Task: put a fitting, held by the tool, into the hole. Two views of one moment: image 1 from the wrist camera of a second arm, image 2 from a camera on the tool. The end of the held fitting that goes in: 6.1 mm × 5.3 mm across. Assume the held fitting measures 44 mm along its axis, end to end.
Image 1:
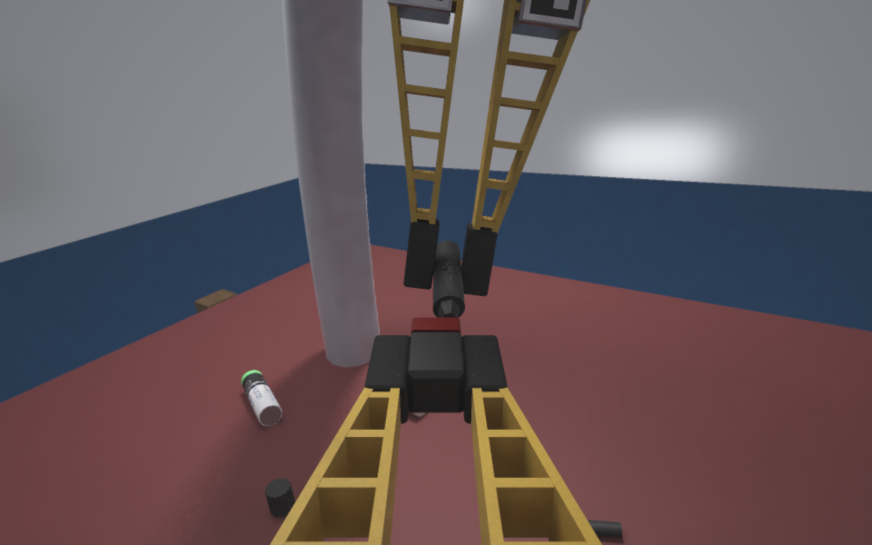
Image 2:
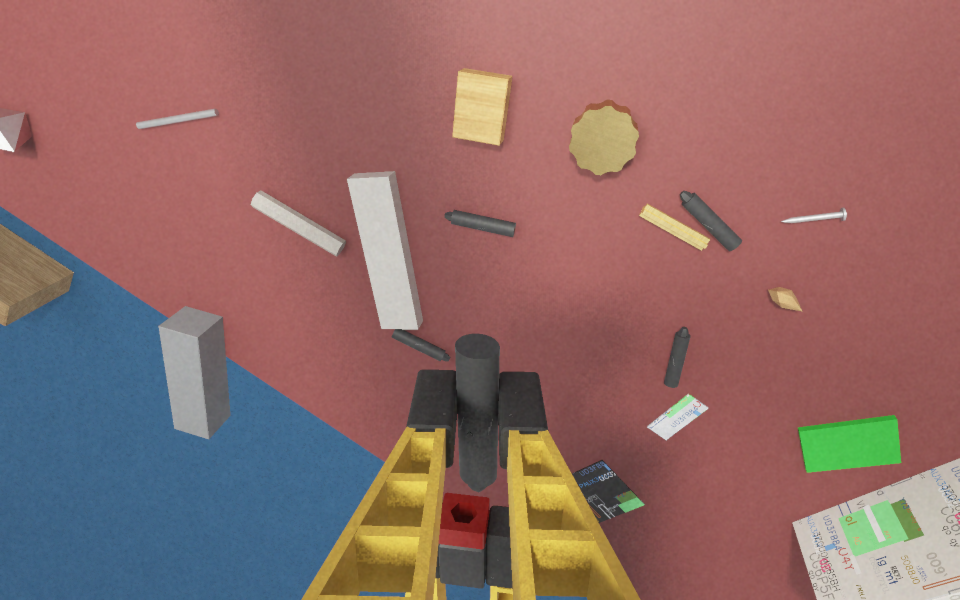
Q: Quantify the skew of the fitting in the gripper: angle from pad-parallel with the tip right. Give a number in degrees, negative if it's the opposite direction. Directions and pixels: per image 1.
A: 1
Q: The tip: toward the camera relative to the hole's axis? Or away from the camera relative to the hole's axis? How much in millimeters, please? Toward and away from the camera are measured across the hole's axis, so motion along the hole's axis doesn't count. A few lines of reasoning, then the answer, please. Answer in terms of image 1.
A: Image 1: tip at (449, 318), hole at (436, 336)
Image 2: tip at (478, 486), hole at (464, 512)
Let g be the gap along the axis, d the offset away from image 1's camera, and s the offset to the right in image 1
s ≈ 3.7 mm
In image 1 it looks 5.1 mm out along the axis: 0.51 g - 0.86 d + 0.02 s = 5.1
In image 2 it looks 5.8 mm out along the axis: 0.62 g + 0.77 d - 0.16 s = 5.8
Solving: g = 10.1 mm, d = 0.2 mm
So: 0.2 mm away
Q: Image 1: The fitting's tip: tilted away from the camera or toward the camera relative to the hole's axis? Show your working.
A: Tip at (449, 318)
30 mm back along its center line: (447, 269)
If it were straight, that would be at (447, 273)
The difference has a component of 4.5 px toward the camera
At about 2.8 px/mm, that's 4.5 / 2.8 = 1.6 mm
Its tail end leans asin(1.6 / 30) = 3° that way, so its tip points away from the camera
So: Away
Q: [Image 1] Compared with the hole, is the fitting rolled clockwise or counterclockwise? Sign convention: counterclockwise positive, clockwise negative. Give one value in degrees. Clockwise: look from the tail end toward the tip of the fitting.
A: -15
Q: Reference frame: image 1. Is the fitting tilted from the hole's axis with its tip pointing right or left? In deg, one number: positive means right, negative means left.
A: 0
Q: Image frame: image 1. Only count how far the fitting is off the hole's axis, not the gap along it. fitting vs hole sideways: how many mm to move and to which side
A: 3.7 mm, left
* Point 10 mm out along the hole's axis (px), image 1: (436, 317)
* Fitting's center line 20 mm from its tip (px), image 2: (477, 429)
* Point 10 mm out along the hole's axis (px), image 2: (463, 485)
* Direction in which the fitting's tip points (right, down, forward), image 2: [0.00, 0.83, 0.56]
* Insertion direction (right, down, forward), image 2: [0.00, 0.86, 0.51]
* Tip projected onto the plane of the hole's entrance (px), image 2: (478, 513)
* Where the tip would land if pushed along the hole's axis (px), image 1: (450, 337)
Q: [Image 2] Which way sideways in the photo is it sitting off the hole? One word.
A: right
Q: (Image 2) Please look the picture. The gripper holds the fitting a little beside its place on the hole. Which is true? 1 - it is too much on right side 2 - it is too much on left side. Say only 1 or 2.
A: 1
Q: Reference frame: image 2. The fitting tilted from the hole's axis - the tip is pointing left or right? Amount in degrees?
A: 0°
